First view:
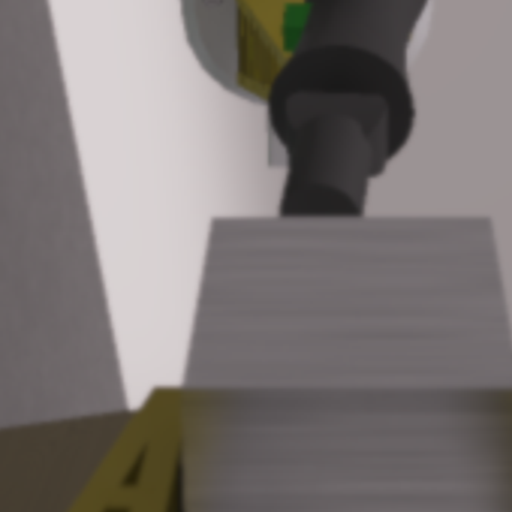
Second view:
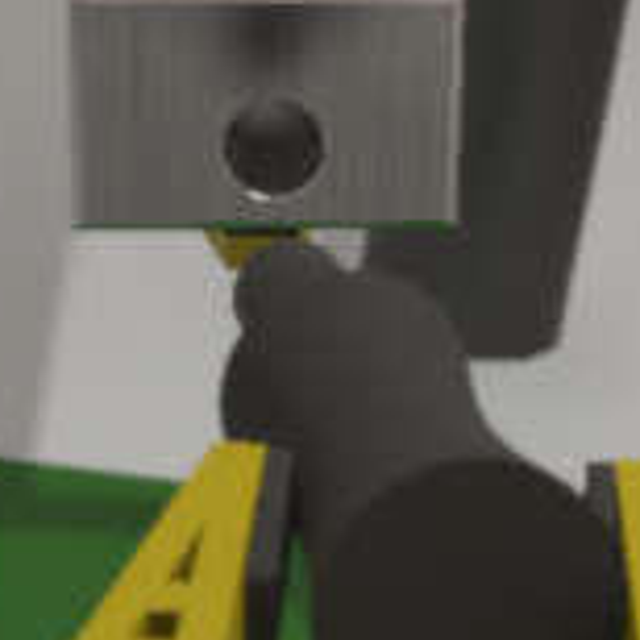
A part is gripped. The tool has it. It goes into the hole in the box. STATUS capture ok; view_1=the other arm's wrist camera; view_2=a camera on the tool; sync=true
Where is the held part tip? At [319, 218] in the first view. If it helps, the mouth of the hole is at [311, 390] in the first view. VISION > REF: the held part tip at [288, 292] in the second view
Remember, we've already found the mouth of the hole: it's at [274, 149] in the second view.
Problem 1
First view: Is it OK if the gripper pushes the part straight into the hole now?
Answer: Not yet. Tilt the part's rear end 5° to the left and 8° further from the camera, pivoting on its leading end. Then push it straight in.
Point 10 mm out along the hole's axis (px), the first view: [313, 344]
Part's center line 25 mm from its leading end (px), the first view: [338, 125]
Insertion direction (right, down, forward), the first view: [0.00, 0.30, -0.96]
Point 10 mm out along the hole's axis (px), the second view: [277, 179]
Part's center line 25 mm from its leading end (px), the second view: [336, 376]
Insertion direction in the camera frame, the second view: [-0.10, -0.20, 0.98]
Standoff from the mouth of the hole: 43.2 mm
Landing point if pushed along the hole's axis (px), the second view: [274, 148]
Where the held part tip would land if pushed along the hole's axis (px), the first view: [312, 390]
